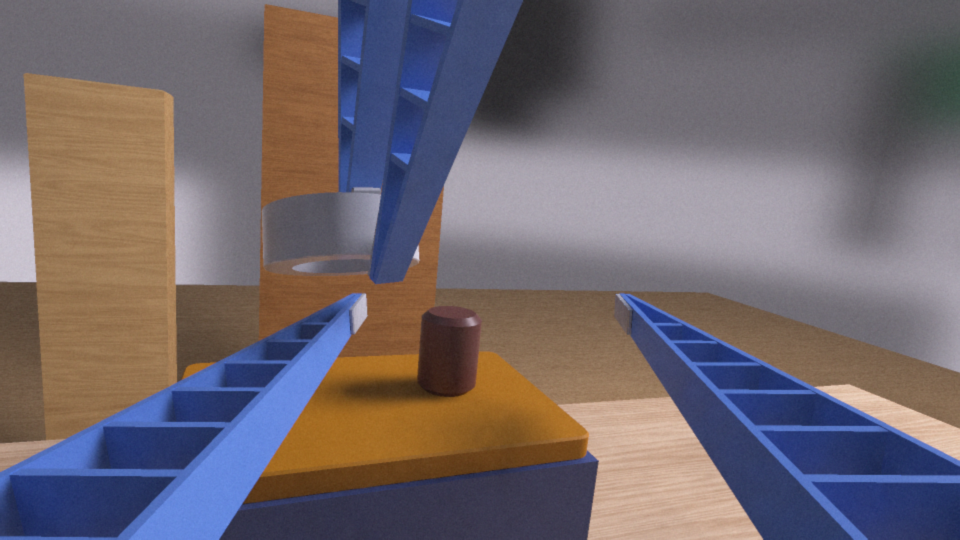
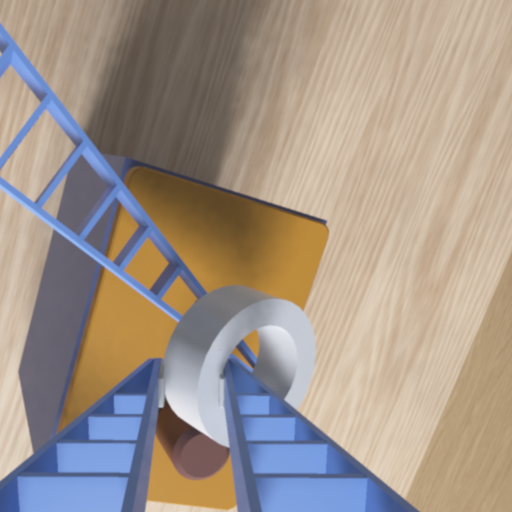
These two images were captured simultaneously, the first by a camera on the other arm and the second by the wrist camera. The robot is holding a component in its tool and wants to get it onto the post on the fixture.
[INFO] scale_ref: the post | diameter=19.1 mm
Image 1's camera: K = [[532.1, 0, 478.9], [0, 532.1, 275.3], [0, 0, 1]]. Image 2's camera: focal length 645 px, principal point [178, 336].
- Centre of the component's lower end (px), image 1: [344, 266]
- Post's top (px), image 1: [452, 311]
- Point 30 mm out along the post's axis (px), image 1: [460, 216]
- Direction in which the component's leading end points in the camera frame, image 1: [0.07, 0.99, -0.10]
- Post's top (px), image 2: [203, 455]
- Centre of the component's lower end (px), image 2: [222, 356]
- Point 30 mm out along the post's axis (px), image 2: [240, 506]
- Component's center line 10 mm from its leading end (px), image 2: [247, 369]
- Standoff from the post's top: 1.59 cm
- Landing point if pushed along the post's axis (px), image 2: [203, 339]
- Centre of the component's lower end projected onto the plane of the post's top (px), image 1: [341, 324]
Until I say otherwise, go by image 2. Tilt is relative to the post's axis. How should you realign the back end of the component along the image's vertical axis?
Tilt it up
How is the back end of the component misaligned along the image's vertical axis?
Tilted down
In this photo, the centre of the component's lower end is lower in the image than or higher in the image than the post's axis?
Higher
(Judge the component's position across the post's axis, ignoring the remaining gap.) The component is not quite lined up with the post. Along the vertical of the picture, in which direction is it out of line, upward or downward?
Upward
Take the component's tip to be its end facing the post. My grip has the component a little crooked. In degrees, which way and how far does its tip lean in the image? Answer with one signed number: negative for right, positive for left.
19°
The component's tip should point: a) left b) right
b
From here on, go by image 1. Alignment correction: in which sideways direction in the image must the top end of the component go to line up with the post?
Right
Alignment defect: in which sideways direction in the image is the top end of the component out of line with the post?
Left
